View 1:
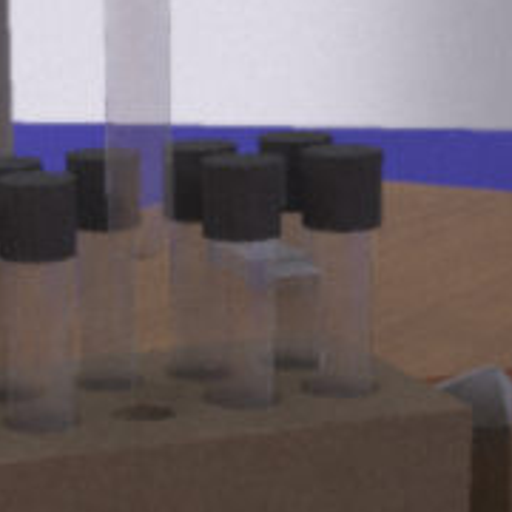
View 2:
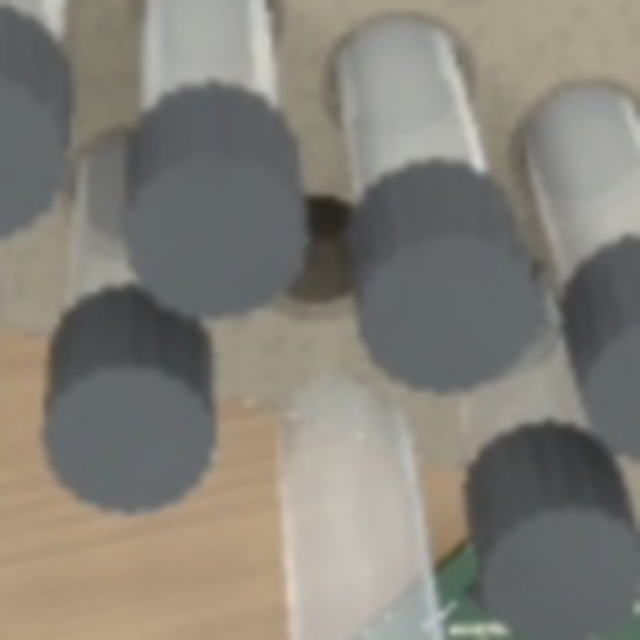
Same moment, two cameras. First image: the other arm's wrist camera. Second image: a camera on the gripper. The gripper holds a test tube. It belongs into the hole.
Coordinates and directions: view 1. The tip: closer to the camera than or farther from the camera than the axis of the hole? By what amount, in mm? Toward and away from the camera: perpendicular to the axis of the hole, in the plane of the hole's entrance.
0.0 mm
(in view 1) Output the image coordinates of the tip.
[140, 258]
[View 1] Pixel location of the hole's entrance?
[143, 408]
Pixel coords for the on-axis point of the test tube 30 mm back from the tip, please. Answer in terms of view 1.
[137, 57]
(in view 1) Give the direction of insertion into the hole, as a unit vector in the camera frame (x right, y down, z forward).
[0.06, 0.97, 0.23]
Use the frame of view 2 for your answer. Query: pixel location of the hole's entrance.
[319, 256]
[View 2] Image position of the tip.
[337, 407]
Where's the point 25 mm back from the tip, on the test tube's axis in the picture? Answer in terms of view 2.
[363, 610]
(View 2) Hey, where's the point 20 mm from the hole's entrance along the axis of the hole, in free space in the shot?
[335, 381]
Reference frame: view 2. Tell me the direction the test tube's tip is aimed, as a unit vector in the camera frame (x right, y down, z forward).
[0.01, -0.56, 0.83]
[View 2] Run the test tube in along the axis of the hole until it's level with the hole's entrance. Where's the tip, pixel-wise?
[319, 256]
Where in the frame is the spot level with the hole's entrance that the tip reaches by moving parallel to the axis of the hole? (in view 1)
[142, 408]
